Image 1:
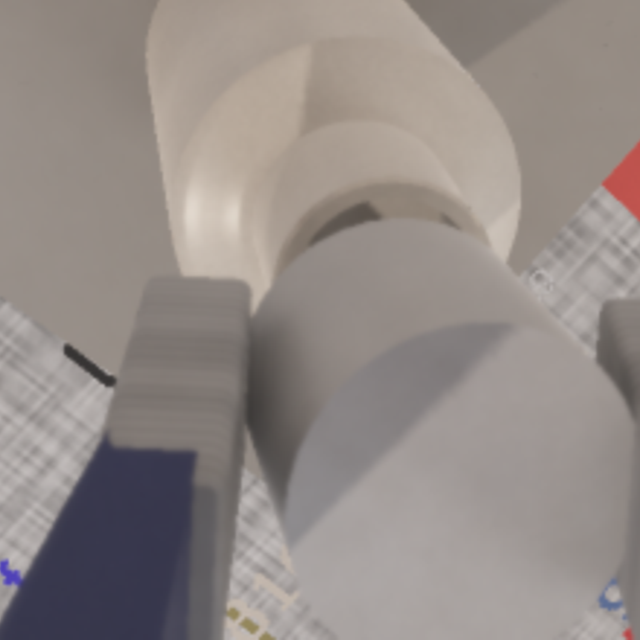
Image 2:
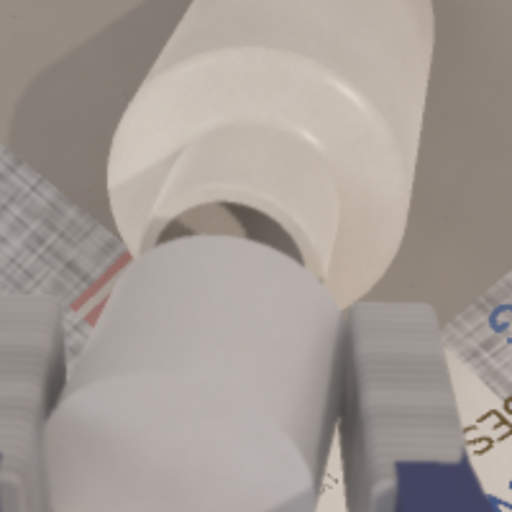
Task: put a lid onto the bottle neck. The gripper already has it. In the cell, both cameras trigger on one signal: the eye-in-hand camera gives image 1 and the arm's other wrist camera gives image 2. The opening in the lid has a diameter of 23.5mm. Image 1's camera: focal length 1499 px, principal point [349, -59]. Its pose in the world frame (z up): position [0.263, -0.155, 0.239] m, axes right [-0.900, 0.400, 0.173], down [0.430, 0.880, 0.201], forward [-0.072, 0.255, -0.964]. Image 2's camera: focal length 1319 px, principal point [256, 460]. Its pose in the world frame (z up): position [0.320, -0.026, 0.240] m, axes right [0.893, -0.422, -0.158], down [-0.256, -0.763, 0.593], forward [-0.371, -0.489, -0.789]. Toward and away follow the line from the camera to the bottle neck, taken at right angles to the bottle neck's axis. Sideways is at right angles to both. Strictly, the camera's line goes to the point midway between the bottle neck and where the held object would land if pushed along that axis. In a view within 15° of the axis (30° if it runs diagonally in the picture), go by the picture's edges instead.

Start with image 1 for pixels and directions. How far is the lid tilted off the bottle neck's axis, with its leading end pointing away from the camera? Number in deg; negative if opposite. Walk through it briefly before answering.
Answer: If it were straight, the lid would be seen about 30° from end-on
It's seen about 27° from end-on
Its rear end leans 30 - 27 = 3° towards the camera, so its leading end points away from the camera
=> +3
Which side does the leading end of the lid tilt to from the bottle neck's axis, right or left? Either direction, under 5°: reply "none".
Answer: none
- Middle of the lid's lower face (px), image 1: [390, 365]
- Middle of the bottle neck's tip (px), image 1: [386, 286]
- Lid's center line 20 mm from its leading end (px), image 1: [452, 471]
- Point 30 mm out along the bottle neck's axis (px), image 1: [459, 443]
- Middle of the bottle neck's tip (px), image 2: [228, 273]
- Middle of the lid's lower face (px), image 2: [227, 342]
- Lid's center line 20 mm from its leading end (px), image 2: [185, 458]
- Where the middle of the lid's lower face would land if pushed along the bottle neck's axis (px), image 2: [250, 273]
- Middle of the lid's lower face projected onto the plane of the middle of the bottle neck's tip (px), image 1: [358, 290]
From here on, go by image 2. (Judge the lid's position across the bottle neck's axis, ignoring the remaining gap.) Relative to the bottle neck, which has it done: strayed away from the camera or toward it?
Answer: toward
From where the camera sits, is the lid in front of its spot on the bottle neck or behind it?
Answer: in front
